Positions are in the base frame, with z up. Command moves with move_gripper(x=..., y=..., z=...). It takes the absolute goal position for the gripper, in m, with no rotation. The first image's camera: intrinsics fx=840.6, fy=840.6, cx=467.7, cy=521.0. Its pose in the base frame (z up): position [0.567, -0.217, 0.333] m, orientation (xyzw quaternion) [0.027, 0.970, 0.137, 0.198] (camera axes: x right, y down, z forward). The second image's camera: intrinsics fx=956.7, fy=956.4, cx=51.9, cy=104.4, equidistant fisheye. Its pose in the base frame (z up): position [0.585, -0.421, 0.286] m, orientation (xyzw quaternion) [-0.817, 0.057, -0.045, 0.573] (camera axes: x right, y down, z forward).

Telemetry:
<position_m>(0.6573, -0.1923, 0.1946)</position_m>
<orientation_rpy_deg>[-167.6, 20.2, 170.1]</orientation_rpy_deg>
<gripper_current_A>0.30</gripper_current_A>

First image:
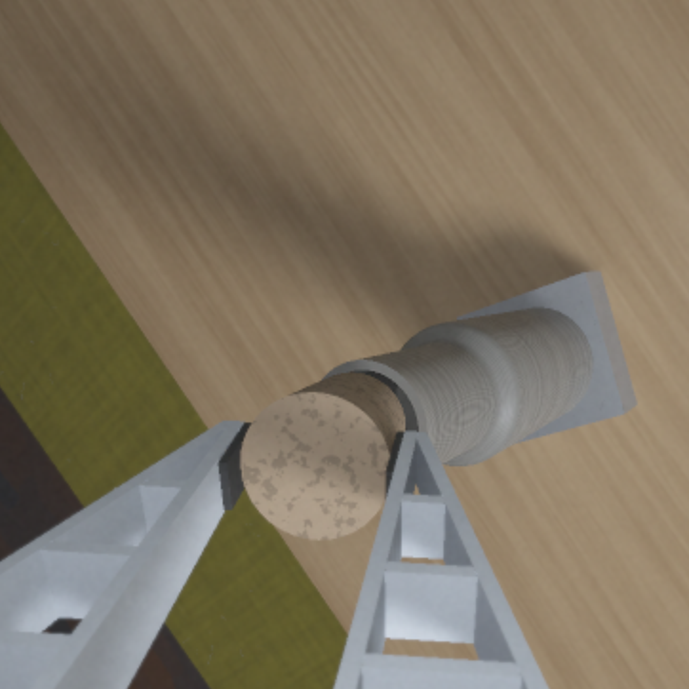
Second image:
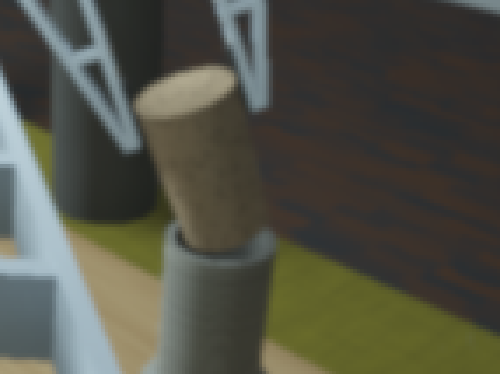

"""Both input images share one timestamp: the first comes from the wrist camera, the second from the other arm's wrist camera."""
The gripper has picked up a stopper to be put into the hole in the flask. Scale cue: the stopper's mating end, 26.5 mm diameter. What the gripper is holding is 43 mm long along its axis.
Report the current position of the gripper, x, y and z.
(0.6573, -0.1923, 0.1946)
